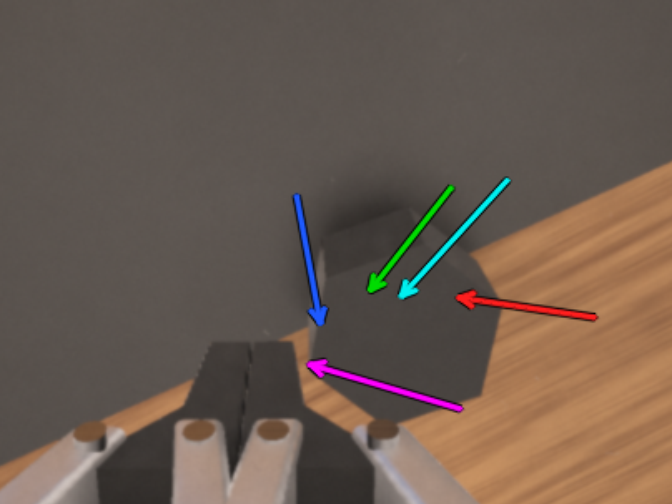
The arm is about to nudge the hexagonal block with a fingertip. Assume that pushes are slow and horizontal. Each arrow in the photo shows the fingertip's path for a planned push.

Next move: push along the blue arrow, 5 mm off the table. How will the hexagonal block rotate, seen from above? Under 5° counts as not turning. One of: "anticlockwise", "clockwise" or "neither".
anticlockwise
